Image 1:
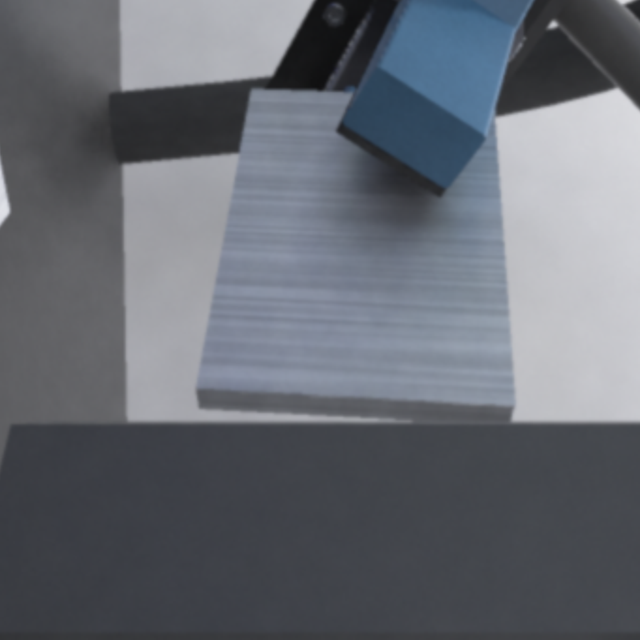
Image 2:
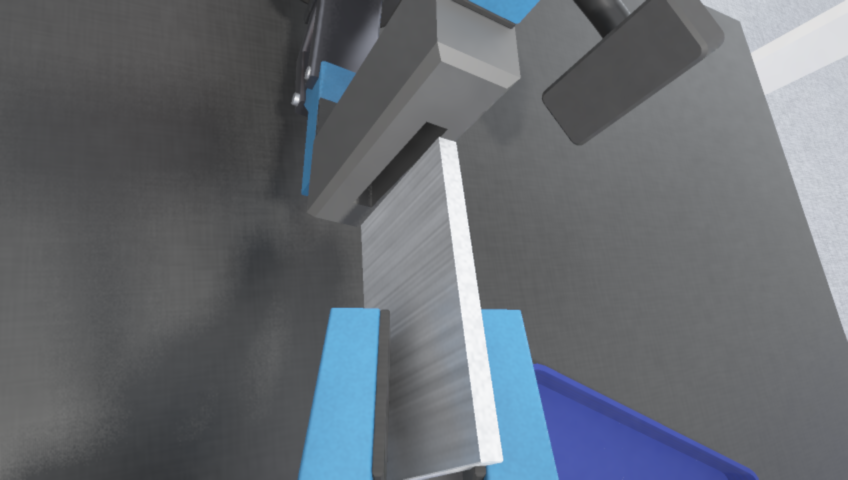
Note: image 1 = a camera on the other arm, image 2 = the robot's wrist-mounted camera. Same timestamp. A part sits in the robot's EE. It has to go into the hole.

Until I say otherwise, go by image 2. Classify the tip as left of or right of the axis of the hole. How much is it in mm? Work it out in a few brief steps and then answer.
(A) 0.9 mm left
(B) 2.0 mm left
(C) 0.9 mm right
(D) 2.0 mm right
Tip at [403, 187], hole at [395, 170]
Gap along the axis ≈ 6.8 mm
Pushed straight in, it lands at [403, 163]
Its miss has a component of 8.1 px right
Scale that way ≈ 4.14 px/mm
Offset = 8.1 / 4.14 = 2.0 mm
So: D
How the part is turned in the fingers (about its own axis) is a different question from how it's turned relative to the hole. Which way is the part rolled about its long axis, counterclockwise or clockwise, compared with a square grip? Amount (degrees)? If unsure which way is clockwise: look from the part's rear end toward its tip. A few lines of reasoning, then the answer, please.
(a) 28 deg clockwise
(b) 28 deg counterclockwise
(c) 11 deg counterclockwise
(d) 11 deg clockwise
Across its tip, its midline runs from [395, 185] to [411, 189]
Square in the fingers, that would run from [394, 188] to [412, 187]
So it's rolled about 28° clockwise
So: a
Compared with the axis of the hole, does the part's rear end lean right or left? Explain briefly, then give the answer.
Tip at [403, 187]
50 mm back along its center line: [422, 407]
If it were straight, that would be at [401, 410]
The difference has a component of 20.3 px right
At about 5.23 px/mm, that's 20.3 / 5.23 = 3.9 mm
Its rear end leans asin(3.9 / 50) = 4° that way, so its tip points left
So: Right
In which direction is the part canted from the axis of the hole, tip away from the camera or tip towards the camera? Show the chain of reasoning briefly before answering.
If it were straight, the part would be seen about 59° from end-on
It's seen about 56° from end-on
Its rear end leans 59 - 56 = 3° towards the camera, so its tip points away from the camera
So: Away
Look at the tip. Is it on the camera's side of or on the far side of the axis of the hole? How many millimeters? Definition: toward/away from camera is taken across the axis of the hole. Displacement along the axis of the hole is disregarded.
Camera's side, 3.1 mm
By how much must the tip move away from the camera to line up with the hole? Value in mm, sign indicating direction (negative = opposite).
+3.1
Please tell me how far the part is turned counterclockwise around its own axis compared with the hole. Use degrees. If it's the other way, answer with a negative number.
-1
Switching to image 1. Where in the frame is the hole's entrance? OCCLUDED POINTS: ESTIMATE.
[324, 454]
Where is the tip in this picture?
[353, 408]
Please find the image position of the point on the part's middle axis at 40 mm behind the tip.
[366, 193]
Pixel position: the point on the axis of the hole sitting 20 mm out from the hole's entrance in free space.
[322, 333]
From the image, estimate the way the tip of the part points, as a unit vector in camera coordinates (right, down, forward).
[-0.08, 0.78, -0.63]
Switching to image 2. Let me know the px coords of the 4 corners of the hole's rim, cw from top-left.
[426, 121], [448, 129], [371, 207], [353, 202]
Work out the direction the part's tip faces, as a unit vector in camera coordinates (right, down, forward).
[-0.09, -0.88, 0.47]
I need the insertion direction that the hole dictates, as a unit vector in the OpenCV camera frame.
[-0.01, -0.90, 0.43]
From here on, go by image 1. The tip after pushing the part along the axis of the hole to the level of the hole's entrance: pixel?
[355, 452]
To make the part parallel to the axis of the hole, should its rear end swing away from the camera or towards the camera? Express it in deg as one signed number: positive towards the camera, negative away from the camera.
-3
